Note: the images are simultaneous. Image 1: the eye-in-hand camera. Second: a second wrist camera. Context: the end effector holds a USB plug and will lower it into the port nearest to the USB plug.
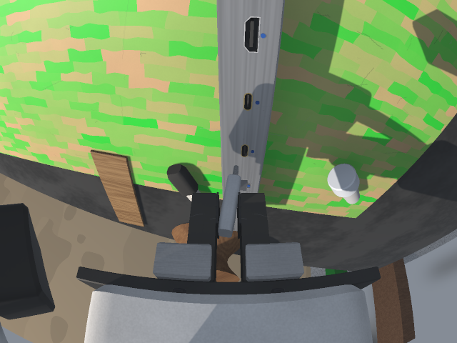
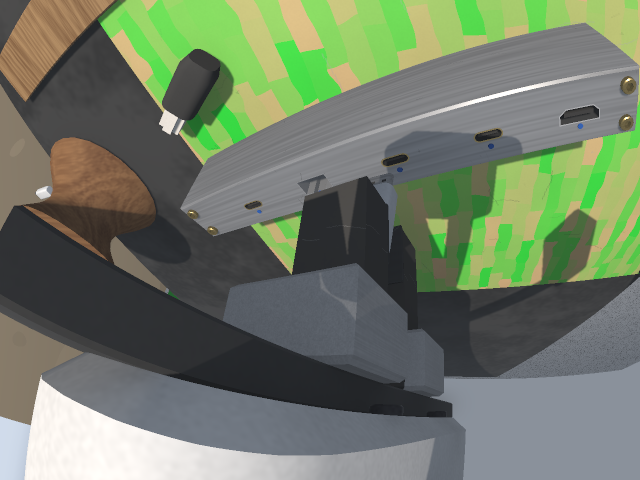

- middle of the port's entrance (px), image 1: [244, 150]
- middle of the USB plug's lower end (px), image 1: [236, 169]
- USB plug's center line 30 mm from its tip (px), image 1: [227, 220]
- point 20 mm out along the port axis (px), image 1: [243, 179]
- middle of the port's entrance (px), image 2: [395, 160]
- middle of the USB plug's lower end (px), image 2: [381, 177]
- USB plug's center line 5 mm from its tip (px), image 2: [379, 188]
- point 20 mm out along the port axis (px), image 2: [394, 204]
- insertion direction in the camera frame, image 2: [0.17, -0.82, 0.55]
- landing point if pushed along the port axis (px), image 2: [382, 153]
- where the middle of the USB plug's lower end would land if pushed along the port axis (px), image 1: [237, 154]

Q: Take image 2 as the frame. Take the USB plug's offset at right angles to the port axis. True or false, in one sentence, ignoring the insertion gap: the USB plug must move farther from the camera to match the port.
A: True, it must move farther from the camera.

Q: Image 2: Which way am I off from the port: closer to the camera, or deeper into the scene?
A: Closer to the camera.

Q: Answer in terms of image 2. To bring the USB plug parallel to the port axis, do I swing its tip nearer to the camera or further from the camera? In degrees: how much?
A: nearer, 4 deg

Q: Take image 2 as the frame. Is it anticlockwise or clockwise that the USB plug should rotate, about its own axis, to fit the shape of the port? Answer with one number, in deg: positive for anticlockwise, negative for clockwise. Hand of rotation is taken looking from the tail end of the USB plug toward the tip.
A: 0

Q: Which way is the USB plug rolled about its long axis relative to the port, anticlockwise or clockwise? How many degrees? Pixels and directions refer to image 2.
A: 0 deg
